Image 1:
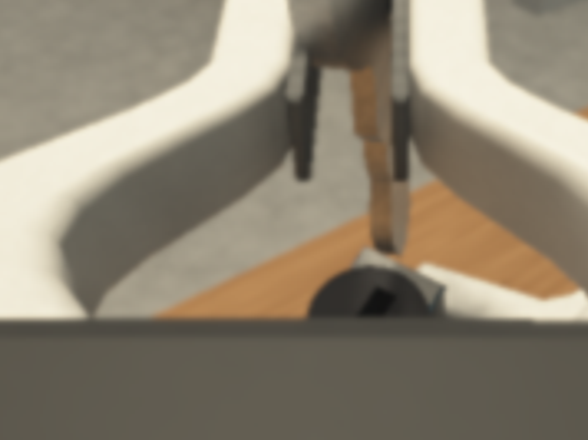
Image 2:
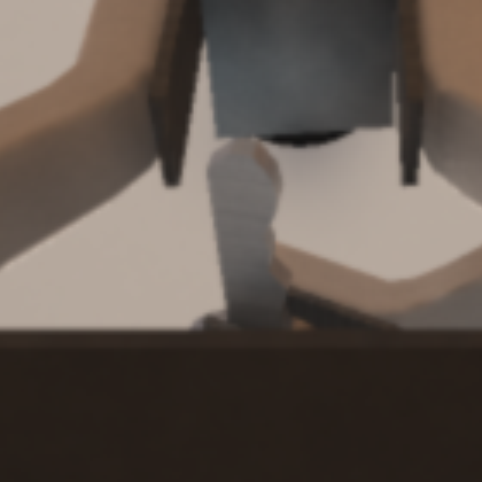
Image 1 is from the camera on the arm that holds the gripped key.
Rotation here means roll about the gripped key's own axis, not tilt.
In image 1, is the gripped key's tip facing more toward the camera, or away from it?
Away
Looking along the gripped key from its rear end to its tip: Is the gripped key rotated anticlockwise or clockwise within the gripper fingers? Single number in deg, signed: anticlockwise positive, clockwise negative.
-13
